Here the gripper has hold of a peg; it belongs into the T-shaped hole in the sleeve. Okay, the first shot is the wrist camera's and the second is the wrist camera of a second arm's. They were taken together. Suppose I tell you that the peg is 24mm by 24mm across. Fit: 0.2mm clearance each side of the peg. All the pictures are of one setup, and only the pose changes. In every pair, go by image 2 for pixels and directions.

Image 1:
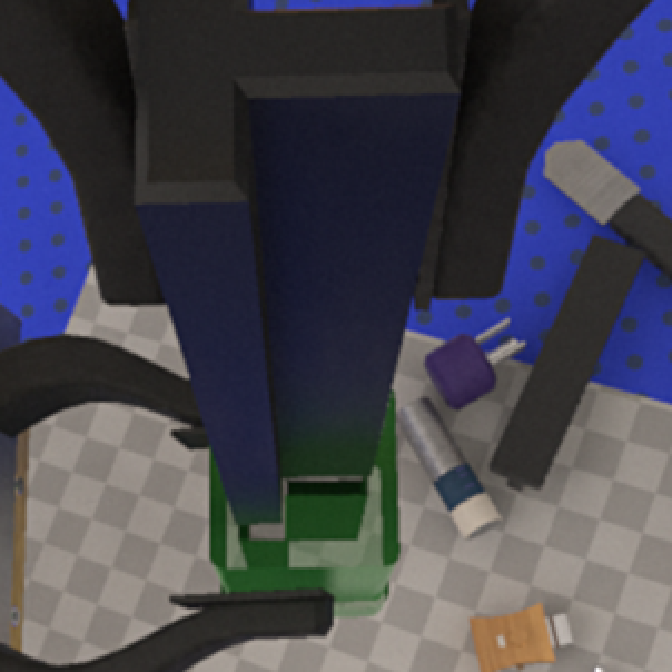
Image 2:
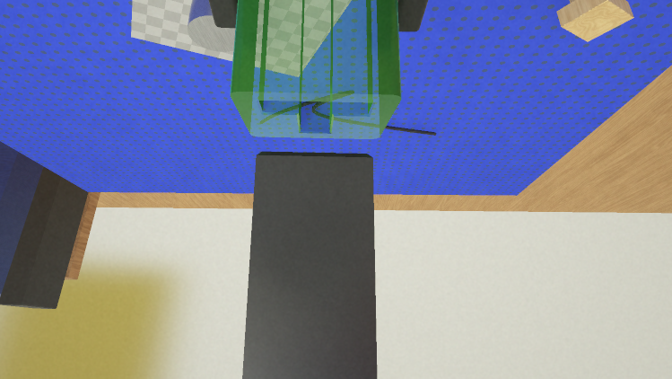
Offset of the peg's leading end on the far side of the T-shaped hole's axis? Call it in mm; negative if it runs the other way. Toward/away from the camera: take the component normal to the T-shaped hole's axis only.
0.0

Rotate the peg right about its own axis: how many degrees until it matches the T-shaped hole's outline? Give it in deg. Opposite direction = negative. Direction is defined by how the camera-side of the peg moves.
0

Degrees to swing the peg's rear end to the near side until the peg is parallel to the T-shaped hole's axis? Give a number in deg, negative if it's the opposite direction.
0

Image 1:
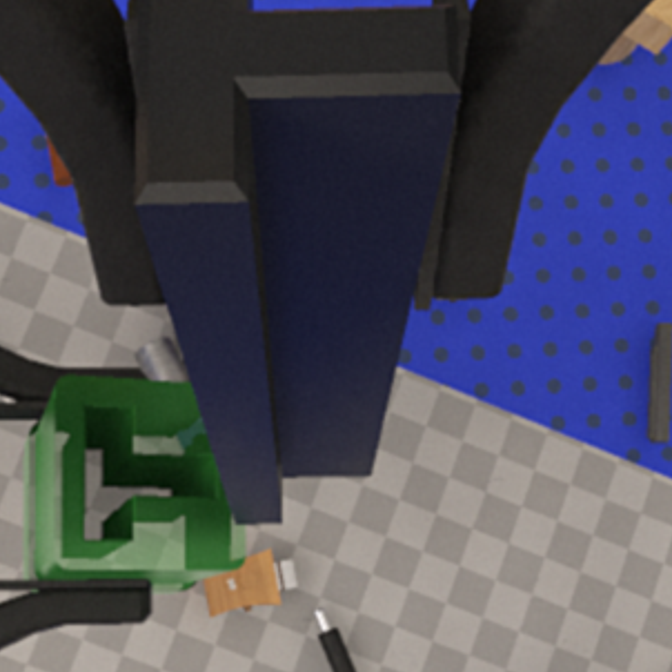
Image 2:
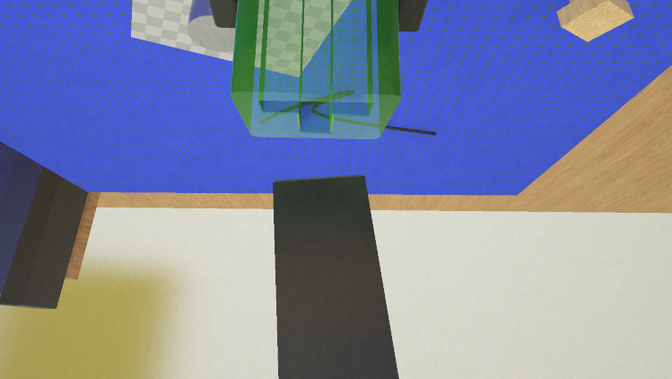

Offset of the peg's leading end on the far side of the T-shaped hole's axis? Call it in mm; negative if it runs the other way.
+24.3

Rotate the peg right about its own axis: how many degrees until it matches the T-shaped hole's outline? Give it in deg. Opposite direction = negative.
-1

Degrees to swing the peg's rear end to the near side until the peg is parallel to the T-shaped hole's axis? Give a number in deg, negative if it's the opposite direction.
-18

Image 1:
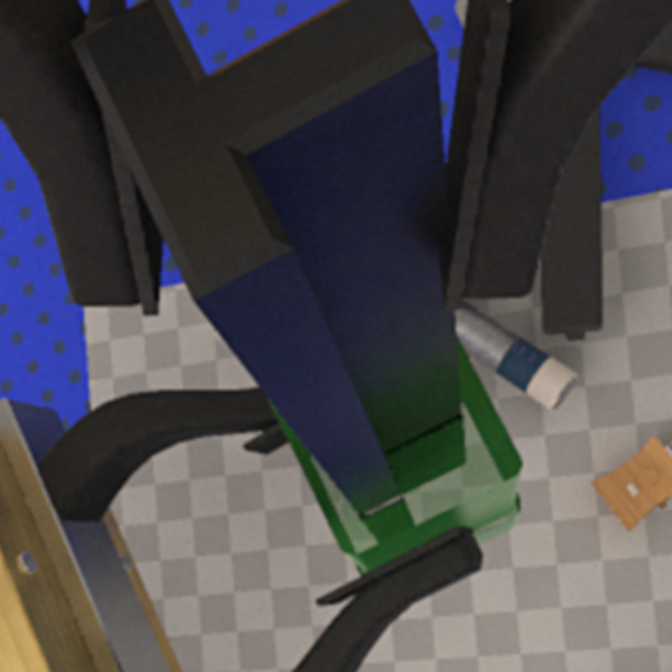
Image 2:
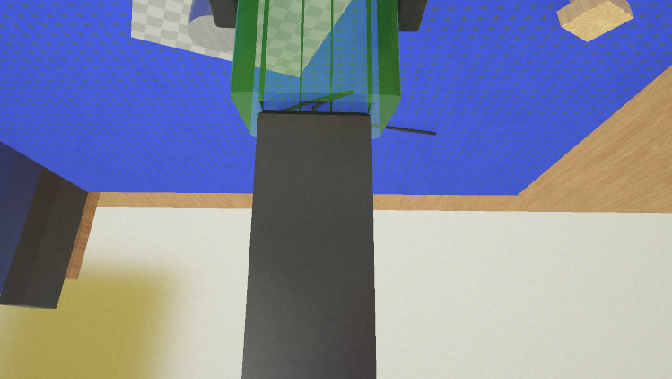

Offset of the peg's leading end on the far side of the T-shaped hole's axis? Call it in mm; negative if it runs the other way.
0.0

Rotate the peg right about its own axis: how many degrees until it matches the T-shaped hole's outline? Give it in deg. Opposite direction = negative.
0

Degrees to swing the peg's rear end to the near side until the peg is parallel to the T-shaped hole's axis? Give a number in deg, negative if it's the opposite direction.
0
